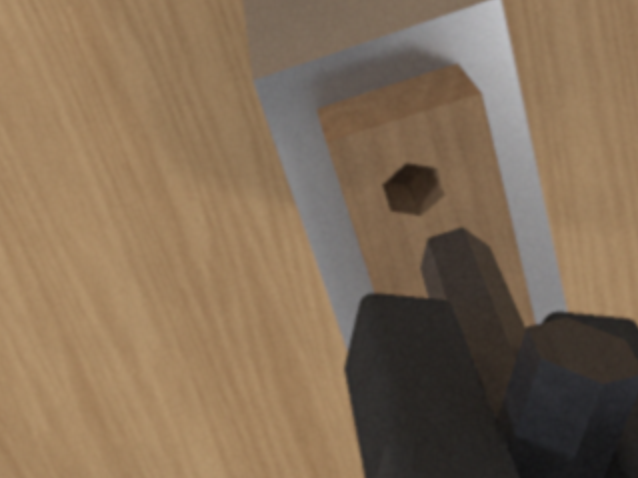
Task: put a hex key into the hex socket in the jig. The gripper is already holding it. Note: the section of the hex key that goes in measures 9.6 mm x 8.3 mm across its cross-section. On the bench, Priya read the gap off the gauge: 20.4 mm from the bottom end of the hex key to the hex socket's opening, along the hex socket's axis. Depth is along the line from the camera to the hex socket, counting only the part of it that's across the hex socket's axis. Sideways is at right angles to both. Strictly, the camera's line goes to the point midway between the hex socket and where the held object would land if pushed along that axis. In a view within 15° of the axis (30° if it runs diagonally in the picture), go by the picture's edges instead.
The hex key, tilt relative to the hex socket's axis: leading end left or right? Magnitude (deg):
3° right
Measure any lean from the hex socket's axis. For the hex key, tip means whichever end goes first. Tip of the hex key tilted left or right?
Right
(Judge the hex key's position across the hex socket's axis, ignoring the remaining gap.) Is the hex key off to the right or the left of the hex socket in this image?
The right
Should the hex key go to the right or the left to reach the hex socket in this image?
The left
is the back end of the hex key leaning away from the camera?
no
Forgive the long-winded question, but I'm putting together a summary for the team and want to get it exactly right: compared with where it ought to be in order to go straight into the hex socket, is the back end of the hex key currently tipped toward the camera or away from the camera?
Toward
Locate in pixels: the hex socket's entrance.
[413, 189]
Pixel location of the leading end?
[453, 255]
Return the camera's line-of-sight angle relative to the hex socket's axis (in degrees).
29
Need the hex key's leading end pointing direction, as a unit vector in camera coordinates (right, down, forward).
[0.14, -0.42, 0.90]
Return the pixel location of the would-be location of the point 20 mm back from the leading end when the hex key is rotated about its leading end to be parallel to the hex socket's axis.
[495, 342]
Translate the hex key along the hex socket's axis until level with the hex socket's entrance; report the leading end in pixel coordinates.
[422, 189]
